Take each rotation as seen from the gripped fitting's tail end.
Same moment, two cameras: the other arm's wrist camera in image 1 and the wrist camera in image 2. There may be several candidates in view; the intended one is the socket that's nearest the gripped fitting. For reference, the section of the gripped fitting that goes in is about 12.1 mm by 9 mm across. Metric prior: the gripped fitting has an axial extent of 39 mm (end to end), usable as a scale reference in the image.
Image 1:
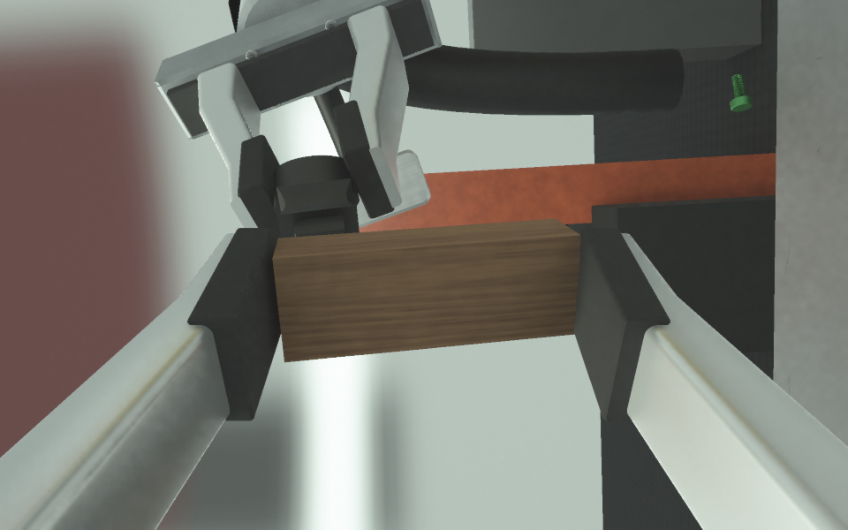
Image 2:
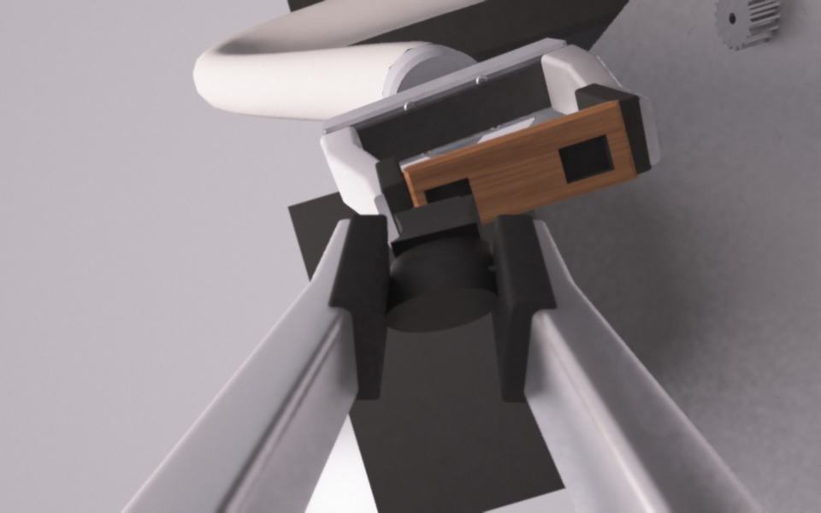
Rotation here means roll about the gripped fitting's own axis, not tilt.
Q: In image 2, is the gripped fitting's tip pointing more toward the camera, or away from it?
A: away

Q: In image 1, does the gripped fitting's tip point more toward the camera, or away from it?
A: toward

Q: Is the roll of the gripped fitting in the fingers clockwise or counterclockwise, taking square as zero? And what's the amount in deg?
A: 16° counterclockwise
